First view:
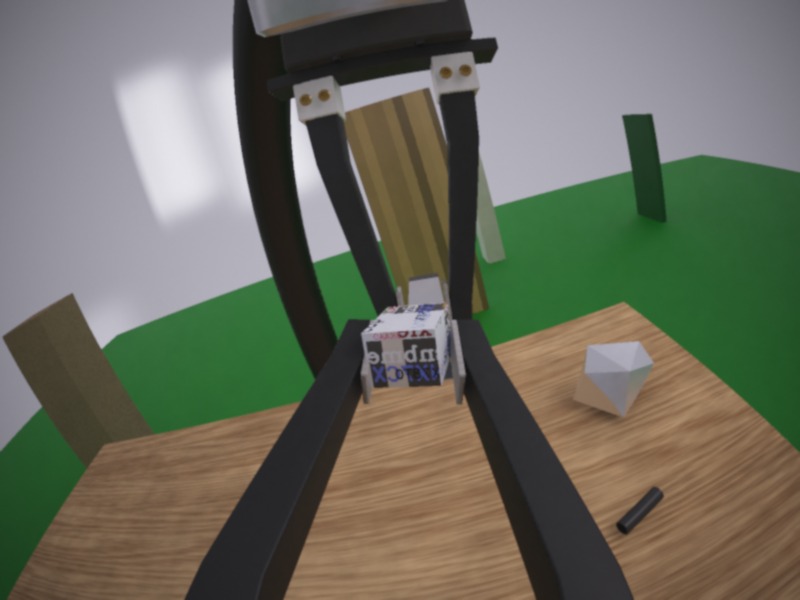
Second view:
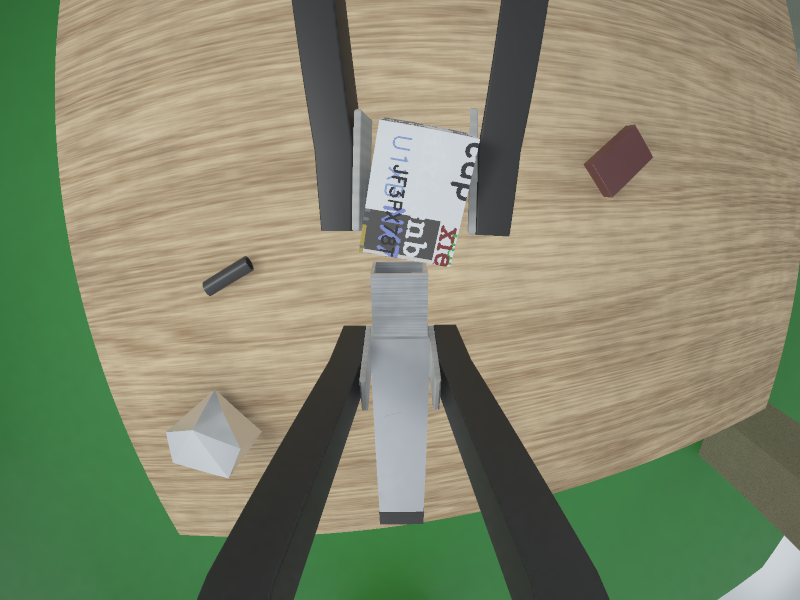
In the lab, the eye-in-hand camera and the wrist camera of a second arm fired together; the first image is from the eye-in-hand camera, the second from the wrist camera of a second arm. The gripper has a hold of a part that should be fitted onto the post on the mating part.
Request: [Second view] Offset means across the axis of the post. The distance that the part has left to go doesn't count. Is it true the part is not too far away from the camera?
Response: Yes

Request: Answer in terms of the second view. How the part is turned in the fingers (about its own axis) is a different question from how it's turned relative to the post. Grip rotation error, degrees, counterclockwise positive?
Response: +8°

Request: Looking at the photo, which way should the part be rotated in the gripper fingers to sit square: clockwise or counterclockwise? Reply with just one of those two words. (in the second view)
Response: clockwise

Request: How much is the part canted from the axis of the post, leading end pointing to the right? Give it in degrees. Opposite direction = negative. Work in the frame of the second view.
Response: -10

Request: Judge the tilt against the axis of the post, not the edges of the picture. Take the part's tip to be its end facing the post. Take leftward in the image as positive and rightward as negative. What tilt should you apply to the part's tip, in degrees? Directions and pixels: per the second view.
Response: -10°

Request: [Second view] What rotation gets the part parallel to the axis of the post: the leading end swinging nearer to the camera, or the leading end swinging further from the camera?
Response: Nearer

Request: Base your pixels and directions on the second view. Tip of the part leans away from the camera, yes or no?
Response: Yes
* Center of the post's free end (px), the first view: (432,368)
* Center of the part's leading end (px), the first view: (420,328)
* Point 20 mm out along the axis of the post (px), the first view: (435,396)
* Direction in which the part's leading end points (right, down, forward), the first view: [0.23, -0.24, 0.94]
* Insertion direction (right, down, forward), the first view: [0.03, -0.32, 0.95]
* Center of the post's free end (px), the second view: (399,267)
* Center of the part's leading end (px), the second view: (405,246)
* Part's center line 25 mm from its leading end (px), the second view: (425,141)
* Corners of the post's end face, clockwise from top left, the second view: (372,261), (425,261), (428,273), (370,273)
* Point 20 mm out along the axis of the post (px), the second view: (398,200)
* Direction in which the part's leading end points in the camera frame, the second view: [-0.17, 0.87, 0.46]
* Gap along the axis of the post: 11.8 mm
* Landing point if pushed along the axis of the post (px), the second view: (405,294)
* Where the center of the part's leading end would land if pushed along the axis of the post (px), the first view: (419,315)
